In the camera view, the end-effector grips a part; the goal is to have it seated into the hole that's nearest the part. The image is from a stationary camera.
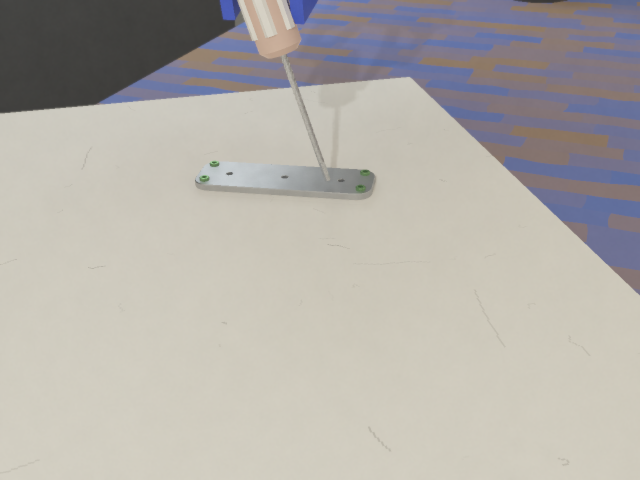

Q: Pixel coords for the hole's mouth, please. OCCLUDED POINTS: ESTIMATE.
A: (341, 180)
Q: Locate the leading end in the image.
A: (327, 180)
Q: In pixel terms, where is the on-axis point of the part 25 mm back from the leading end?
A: (311, 133)
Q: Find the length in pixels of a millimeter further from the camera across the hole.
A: 0.9
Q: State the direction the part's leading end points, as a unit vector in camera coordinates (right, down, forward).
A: [0.32, 0.87, 0.37]
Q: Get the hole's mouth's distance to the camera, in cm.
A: 40.0 cm
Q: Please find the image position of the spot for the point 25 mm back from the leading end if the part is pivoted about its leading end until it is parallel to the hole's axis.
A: (327, 132)
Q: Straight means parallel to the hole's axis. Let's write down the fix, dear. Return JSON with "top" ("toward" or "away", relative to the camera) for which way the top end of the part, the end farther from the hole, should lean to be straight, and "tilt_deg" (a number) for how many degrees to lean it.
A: {"top": "toward", "tilt_deg": 7}
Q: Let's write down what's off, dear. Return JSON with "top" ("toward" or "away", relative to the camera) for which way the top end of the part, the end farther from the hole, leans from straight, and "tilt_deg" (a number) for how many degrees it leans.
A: {"top": "away", "tilt_deg": 7}
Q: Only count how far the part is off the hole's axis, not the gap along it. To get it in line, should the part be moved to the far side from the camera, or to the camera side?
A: To the far side from the camera, 5.7 mm.
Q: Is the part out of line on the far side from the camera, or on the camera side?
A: On the camera side, 5.7 mm.
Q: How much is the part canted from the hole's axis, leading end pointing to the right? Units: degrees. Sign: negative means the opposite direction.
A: 18
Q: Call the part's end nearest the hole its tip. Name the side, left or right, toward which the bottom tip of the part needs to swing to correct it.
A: left
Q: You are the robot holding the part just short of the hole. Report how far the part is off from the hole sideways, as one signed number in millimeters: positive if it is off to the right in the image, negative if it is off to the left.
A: -6.6 mm
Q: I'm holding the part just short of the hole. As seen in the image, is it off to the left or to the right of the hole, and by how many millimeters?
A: To the left, 6.6 mm
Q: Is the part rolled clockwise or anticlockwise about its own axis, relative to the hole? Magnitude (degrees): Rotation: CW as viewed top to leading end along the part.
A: Hard to tell from this view: probably between 69° clockwise and 6° anticlockwise. A closer look or another angle would help.
